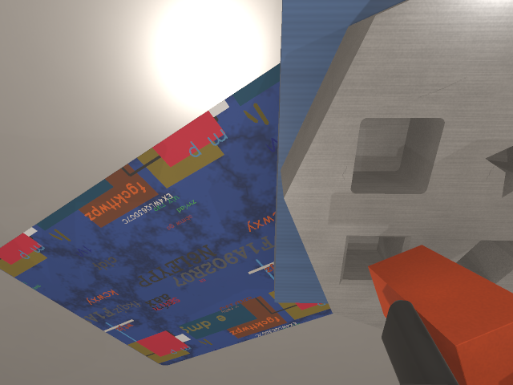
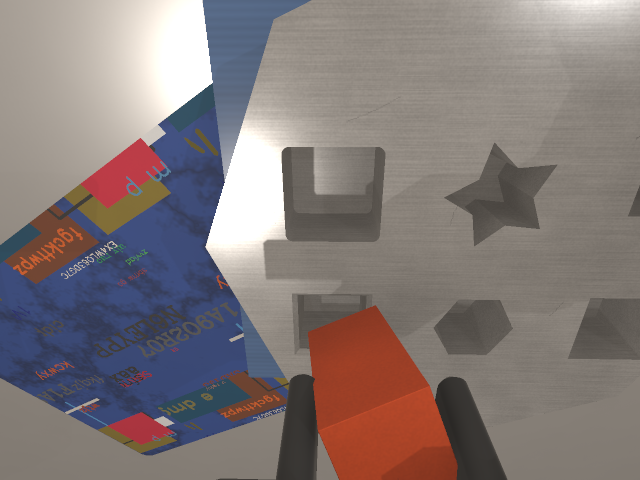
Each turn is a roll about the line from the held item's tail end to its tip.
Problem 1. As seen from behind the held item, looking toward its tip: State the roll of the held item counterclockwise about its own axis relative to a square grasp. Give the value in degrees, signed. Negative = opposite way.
21

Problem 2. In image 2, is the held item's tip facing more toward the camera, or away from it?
away

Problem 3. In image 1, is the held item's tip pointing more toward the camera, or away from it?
away

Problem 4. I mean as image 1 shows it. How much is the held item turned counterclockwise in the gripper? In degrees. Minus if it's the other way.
21

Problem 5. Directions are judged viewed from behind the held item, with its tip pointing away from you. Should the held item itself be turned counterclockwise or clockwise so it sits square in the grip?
clockwise

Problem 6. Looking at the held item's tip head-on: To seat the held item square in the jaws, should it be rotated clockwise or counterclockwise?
counterclockwise
